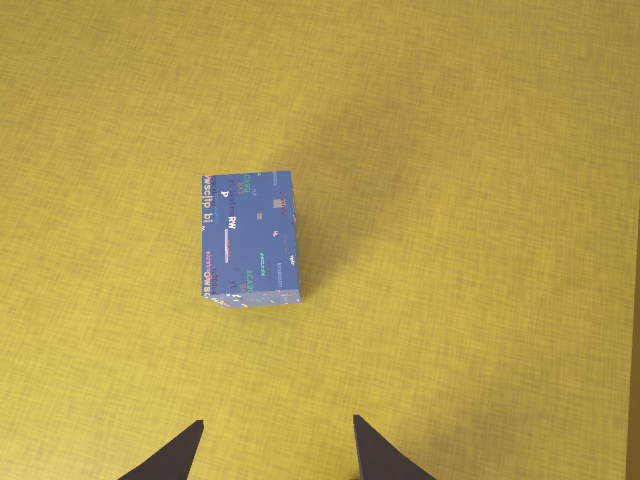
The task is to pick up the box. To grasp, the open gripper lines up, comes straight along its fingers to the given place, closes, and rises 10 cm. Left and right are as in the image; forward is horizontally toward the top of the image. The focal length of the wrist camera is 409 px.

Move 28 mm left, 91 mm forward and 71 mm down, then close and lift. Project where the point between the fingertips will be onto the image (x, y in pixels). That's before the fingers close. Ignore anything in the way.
[250, 253]

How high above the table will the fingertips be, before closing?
50 mm

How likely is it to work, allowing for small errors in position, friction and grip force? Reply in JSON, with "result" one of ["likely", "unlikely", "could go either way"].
{"result": "could go either way"}
